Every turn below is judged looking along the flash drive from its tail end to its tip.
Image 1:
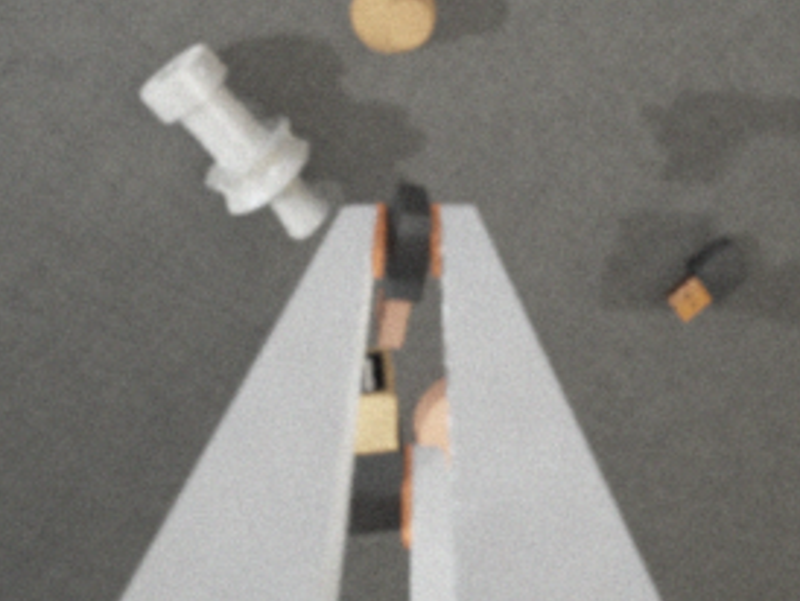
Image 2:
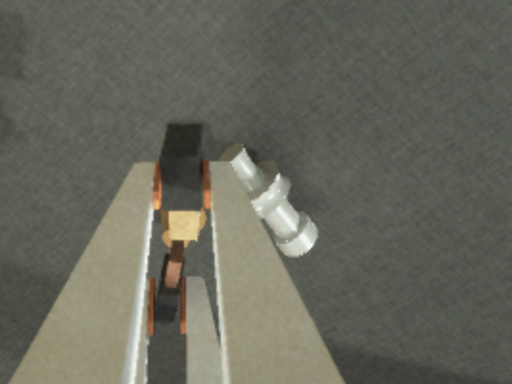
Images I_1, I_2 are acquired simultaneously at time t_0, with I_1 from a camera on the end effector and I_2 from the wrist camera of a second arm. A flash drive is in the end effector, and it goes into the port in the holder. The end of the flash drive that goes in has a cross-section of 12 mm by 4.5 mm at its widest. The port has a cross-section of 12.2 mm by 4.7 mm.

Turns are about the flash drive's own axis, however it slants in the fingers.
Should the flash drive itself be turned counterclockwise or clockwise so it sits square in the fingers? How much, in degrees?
7° clockwise

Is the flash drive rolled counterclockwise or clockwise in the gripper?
counterclockwise
